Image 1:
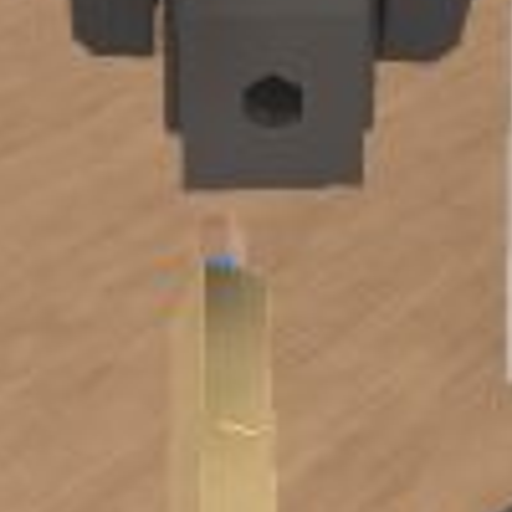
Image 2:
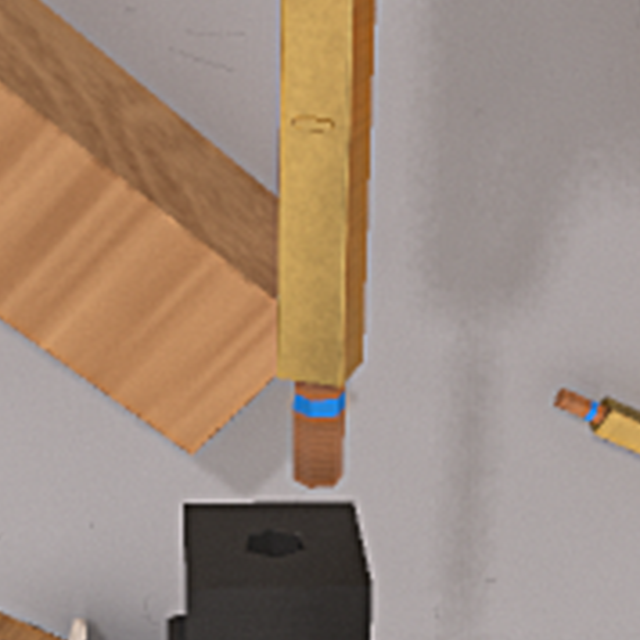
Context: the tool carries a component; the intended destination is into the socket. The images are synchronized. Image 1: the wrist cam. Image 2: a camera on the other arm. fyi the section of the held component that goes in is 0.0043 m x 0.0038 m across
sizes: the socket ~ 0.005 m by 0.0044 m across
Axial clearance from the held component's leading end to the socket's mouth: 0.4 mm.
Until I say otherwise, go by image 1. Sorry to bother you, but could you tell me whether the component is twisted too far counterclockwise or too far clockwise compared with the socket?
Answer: Clockwise
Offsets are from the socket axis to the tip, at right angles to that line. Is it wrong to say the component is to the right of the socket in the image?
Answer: Yes
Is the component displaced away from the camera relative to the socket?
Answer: Yes
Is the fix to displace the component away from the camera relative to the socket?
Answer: No
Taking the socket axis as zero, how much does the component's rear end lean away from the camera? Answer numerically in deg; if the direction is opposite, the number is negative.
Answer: 1
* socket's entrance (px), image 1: (272, 104)
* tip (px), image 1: (218, 233)
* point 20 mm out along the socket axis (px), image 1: (279, 243)
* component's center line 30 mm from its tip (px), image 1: (221, 464)
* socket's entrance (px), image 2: (273, 542)
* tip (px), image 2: (317, 478)
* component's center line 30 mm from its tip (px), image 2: (326, 119)
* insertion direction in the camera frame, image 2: [0.00, 0.88, 0.47]
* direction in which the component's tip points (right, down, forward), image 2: [0.00, 0.89, 0.46]
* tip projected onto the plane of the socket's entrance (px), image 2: (317, 483)
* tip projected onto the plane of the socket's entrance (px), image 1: (218, 230)
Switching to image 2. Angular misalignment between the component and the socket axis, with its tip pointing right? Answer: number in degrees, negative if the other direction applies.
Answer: 0
